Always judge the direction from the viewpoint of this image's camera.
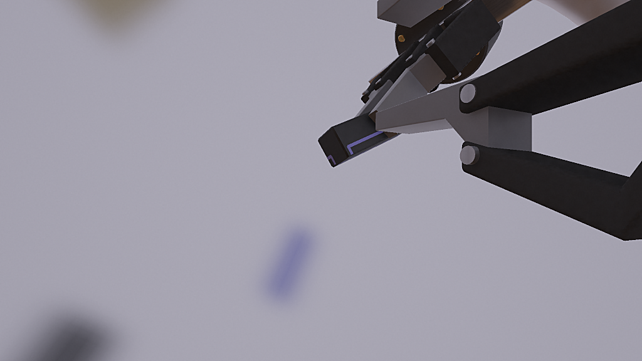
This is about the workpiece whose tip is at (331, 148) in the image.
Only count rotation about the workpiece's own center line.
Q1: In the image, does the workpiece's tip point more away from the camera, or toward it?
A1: toward

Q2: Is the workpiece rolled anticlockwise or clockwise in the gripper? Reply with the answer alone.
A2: anticlockwise
